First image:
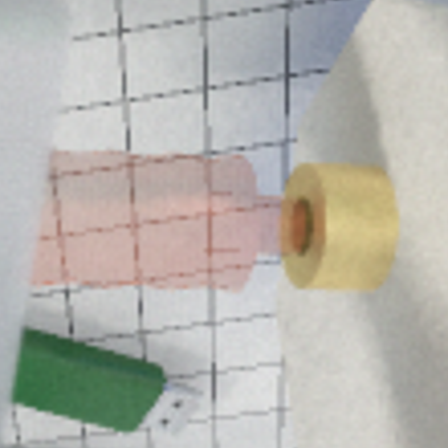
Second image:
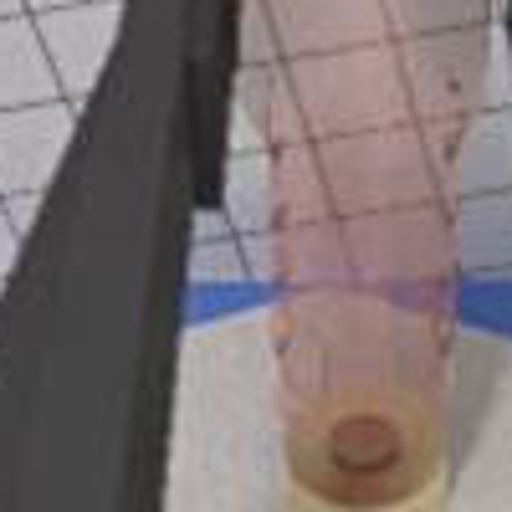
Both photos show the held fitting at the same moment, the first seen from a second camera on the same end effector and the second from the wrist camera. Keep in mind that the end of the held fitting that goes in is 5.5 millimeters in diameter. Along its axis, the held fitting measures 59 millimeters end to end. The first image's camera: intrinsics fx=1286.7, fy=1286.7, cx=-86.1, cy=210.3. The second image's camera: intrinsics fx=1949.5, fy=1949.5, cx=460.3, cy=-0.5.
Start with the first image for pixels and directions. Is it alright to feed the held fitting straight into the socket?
Yes. It's lined up and straight, so guide it straight in.
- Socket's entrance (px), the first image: (301, 225)
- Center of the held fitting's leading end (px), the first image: (295, 225)
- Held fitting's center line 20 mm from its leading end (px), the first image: (87, 218)
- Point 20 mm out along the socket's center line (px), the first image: (93, 217)
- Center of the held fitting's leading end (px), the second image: (363, 437)
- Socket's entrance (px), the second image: (364, 443)
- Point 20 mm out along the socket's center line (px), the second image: (364, 250)
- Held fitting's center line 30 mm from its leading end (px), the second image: (363, 132)
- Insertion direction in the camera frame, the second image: [-0.03, 0.79, 0.61]
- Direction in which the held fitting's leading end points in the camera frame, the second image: [-0.03, 0.79, 0.61]
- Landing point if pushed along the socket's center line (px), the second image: (363, 443)
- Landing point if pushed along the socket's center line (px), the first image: (301, 226)
